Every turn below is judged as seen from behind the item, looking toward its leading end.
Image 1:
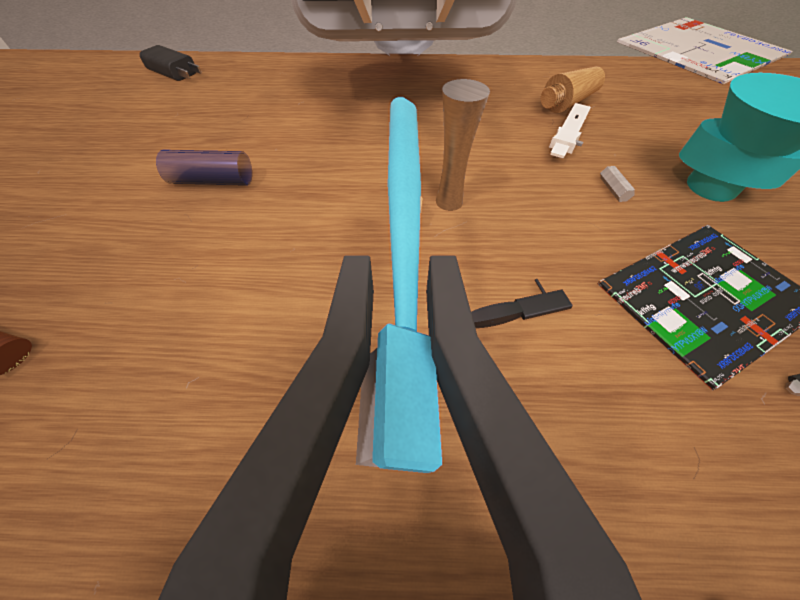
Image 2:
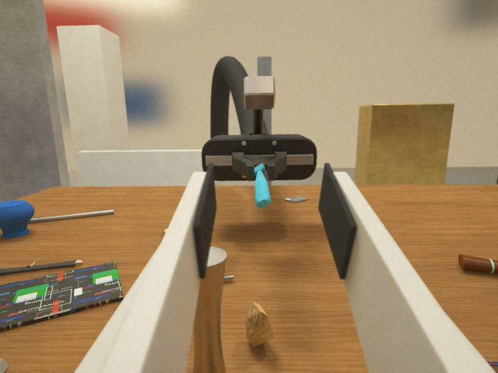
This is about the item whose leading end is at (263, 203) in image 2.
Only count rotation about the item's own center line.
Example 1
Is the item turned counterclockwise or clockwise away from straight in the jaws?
Clockwise
